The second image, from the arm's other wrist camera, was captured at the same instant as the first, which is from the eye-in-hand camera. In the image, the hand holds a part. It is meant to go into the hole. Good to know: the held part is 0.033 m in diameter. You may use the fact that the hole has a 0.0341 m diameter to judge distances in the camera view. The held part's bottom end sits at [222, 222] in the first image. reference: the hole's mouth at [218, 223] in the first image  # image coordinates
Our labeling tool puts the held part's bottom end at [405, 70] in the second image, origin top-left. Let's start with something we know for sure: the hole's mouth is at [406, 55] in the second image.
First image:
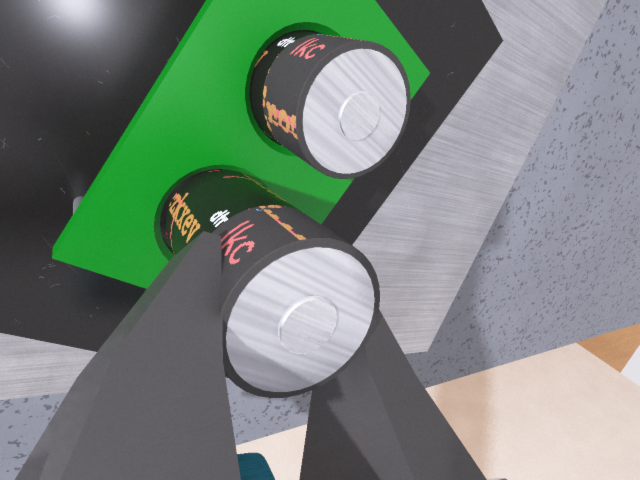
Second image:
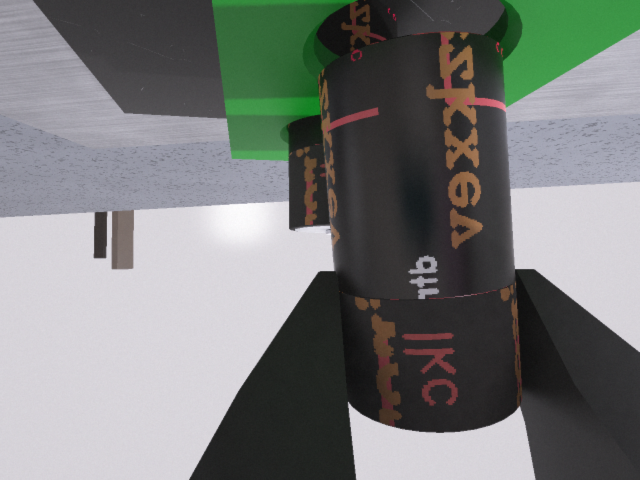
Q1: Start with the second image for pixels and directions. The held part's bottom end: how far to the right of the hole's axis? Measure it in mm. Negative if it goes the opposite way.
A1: -0.2
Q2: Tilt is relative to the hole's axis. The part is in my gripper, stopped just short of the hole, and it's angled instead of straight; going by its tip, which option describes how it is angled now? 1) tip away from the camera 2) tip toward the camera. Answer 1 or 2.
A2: 2
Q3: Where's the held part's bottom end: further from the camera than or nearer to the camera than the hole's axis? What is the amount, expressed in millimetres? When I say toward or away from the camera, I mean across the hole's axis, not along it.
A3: 1.3 mm further
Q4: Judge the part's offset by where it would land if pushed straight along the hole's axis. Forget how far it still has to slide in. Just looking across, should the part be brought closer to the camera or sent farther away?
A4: closer
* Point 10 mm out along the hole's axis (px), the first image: [228, 237]
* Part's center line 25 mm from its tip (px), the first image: [246, 252]
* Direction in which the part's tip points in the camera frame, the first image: [-0.45, -0.34, 0.82]
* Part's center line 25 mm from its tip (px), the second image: [415, 204]
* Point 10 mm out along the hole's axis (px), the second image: [407, 109]
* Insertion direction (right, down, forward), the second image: [-0.01, -1.00, 0.05]
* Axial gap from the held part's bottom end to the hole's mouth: 2.2 mm
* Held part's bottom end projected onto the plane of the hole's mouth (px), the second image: [405, 59]
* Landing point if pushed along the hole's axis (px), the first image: [220, 219]
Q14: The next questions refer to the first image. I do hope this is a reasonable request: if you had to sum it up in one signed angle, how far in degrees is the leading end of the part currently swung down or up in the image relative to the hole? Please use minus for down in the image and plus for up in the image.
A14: -8°
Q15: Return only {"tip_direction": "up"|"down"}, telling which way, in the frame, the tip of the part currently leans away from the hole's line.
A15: {"tip_direction": "down"}
